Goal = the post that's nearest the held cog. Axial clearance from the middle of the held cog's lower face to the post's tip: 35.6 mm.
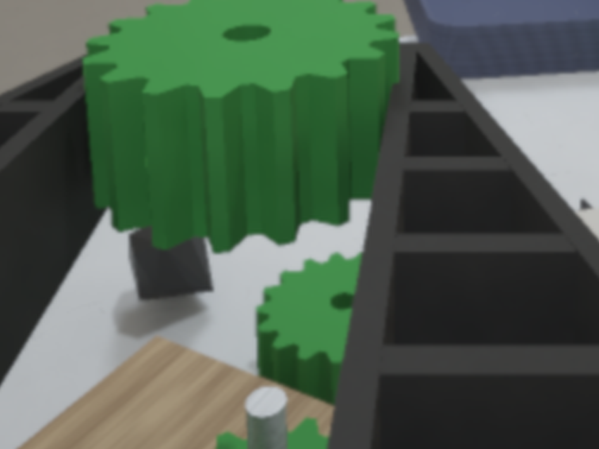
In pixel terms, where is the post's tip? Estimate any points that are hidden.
(265, 401)

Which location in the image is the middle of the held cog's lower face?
(253, 164)

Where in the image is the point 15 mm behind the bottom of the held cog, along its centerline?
(248, 59)

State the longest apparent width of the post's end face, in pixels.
41 px

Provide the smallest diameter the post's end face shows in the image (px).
28 px

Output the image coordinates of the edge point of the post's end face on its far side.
(265, 387)

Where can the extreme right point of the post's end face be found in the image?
(286, 397)

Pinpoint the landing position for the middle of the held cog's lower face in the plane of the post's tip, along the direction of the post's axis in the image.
(262, 400)

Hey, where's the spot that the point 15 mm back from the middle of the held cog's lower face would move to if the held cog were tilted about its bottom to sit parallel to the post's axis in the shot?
(248, 58)

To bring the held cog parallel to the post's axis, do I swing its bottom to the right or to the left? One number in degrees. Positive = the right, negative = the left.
0

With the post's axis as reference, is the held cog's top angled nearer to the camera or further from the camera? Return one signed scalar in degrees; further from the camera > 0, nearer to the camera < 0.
-1

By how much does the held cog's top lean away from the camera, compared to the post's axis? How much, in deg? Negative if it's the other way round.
-1

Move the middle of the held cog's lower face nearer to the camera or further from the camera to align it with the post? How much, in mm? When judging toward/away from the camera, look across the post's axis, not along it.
Nearer, 0.4 mm
